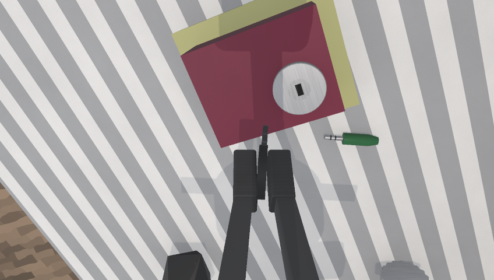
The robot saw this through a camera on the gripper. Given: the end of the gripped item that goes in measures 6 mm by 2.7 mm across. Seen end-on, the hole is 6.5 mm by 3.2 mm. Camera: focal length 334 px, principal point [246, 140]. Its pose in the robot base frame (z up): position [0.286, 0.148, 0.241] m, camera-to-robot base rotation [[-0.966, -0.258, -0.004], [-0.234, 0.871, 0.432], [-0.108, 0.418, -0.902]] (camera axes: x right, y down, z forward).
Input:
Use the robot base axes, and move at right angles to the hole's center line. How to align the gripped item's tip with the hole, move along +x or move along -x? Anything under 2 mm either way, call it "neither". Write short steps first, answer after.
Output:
Move right ≈ 17.6 mm, along [-0.97, -0.25, 0.00]
Move farther from the camera ≈ -18.0 mm, along [-0.25, 0.97, 0.00]
x: 17.6 × -0.97 + -18.0 × -0.25 = -12.6 mm
=> -x
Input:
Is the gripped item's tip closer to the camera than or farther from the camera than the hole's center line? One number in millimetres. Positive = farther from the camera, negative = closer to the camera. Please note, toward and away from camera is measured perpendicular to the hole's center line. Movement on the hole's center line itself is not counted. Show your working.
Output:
Tip at [265, 126], hole at [299, 89]
Gap along the axis ≈ 10.1 mm
Pushed straight in, it lands at [266, 119]
Its miss has a component of 30.7 px farther from the camera
Scale that way ≈ 1.71 px/mm
Offset = 30.7 / 1.71 = 18.0 mm
=> 18.0
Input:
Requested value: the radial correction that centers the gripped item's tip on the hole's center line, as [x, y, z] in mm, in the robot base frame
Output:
[-12.6, -21.7, 0.0]
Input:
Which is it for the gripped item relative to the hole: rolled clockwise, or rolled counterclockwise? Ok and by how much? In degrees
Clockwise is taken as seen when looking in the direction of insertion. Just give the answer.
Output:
clockwise, 22°
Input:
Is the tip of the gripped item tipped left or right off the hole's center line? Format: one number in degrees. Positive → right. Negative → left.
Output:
-1
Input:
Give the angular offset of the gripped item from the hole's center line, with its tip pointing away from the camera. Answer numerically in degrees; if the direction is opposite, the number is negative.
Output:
-8
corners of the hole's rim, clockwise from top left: [294, 85], [300, 83], [304, 94], [298, 96]
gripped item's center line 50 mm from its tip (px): [261, 188]
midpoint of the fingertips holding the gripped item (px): [261, 158]
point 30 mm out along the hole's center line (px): [301, 108]
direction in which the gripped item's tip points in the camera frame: [0.08, -0.55, 0.83]
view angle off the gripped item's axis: 31°
